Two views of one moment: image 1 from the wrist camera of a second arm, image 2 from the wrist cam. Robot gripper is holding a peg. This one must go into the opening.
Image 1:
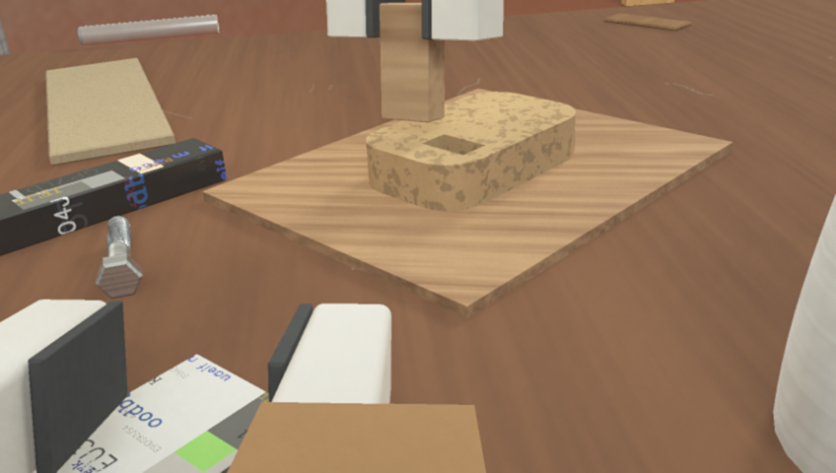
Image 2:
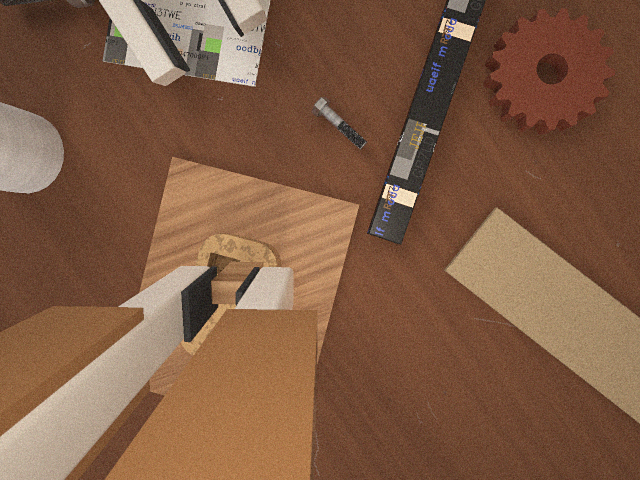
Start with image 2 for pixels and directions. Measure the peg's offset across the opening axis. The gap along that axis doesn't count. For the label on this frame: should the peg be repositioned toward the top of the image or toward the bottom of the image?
Top

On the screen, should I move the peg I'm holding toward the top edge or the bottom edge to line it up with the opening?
top

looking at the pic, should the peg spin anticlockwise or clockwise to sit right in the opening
clockwise

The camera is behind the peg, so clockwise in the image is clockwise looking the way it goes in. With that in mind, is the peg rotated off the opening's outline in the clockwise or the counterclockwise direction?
It's rotated off in the counterclockwise direction.

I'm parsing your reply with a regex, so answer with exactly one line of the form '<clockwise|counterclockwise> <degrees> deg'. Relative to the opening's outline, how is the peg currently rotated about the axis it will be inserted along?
counterclockwise 14 deg

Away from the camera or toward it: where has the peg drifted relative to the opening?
Toward it

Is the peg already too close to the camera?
Yes

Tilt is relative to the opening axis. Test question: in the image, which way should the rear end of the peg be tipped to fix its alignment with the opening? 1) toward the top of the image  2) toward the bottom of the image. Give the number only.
1
